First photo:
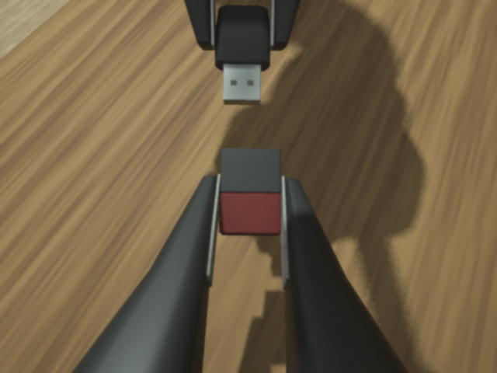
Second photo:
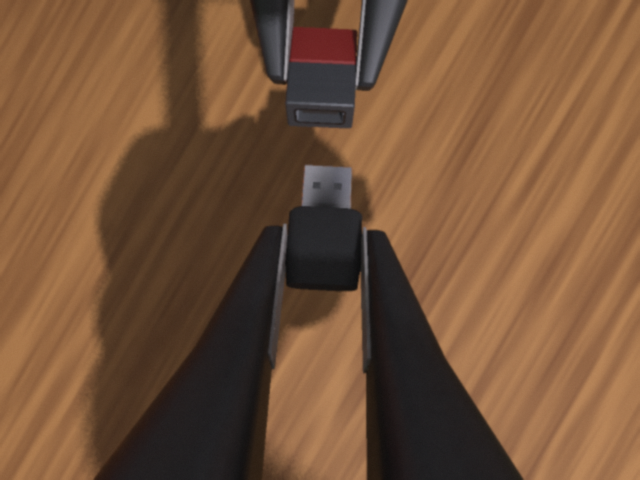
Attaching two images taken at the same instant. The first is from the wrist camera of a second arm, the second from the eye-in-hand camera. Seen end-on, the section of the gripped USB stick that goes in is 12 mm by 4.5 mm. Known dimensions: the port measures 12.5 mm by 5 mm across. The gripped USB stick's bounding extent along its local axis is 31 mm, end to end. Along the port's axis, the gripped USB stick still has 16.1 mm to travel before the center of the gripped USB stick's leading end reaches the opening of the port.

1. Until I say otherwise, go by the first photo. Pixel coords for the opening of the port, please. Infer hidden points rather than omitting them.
[250, 152]
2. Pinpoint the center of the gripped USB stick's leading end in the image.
[241, 102]
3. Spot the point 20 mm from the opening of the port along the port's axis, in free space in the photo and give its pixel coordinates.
[251, 91]
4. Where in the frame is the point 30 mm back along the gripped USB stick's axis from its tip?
[243, 14]
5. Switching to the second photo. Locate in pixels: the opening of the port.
[319, 116]
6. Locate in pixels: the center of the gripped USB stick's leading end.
[328, 170]
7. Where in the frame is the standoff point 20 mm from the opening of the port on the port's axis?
[315, 183]
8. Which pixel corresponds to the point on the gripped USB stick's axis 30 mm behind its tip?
[321, 283]
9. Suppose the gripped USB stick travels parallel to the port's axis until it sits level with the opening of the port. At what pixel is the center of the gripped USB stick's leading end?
[331, 116]
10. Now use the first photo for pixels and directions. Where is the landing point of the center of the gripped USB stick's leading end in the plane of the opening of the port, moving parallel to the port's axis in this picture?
[241, 152]
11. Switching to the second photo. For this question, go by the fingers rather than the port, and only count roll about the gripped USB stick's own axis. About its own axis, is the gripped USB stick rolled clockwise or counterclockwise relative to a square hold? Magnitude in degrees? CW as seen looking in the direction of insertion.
0°
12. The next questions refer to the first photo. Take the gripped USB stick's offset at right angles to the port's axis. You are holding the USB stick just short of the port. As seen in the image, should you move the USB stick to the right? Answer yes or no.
Yes
